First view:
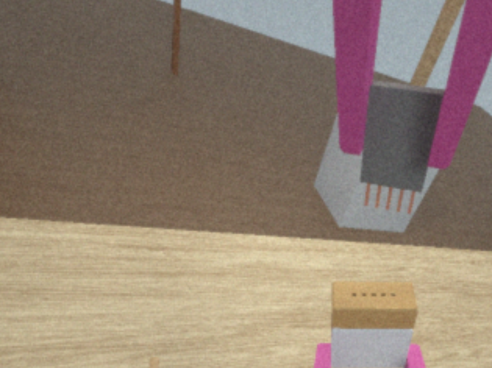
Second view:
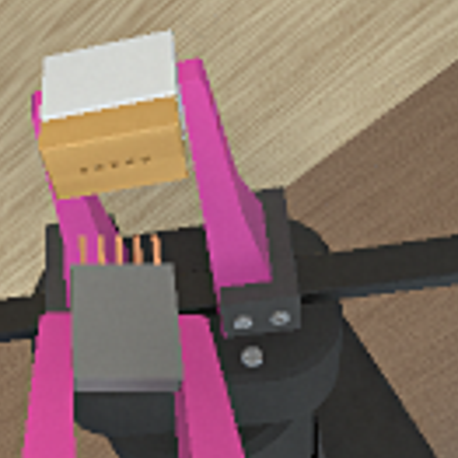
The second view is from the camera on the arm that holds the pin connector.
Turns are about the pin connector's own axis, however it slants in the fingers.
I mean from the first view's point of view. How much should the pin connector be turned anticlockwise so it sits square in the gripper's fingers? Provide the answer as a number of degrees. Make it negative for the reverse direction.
0
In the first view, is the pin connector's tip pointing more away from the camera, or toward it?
away
